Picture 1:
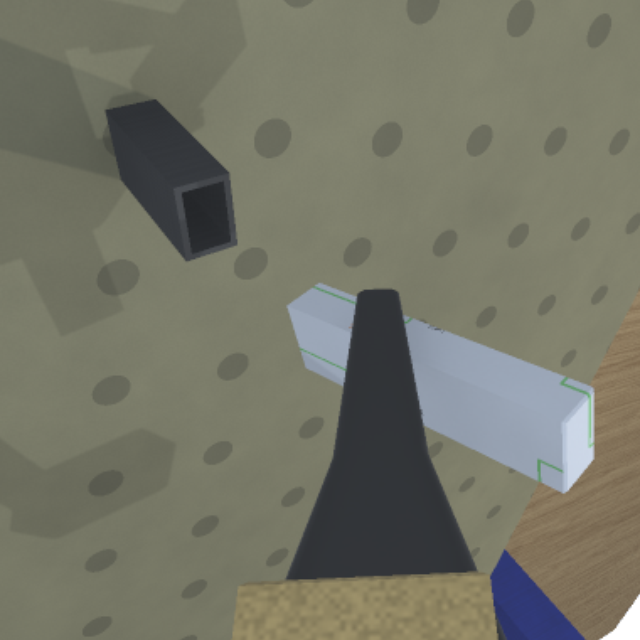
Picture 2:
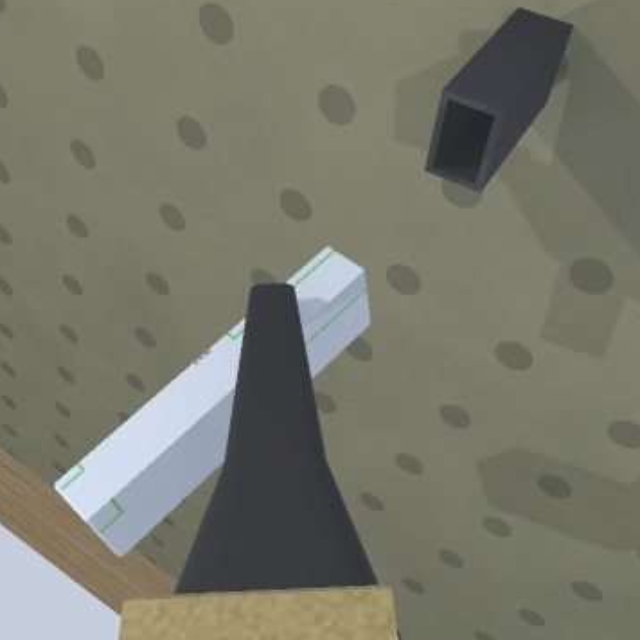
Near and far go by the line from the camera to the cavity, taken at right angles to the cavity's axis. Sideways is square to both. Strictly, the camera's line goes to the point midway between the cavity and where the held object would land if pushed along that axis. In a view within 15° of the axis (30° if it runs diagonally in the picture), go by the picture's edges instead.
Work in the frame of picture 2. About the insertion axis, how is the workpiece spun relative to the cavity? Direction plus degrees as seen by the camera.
CCW 5.6°
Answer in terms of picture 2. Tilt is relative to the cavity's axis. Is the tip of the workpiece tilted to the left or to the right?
The tip is tilted to the right.
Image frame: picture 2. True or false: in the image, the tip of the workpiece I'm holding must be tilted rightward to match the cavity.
False
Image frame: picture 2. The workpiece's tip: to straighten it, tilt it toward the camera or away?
Away, by 16.6°.
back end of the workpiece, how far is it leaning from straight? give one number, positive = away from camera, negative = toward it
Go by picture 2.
+16.6°
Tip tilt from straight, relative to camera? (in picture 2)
16.6° toward the camera.
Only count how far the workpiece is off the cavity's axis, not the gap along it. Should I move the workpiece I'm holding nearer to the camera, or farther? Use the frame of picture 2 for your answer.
I should move it nearer.
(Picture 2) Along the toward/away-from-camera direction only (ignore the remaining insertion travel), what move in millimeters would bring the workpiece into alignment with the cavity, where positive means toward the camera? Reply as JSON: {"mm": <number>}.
{"mm": 2.5}
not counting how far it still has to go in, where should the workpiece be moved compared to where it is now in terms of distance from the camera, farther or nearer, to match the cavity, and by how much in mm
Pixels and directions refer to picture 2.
nearer, 2.5 mm
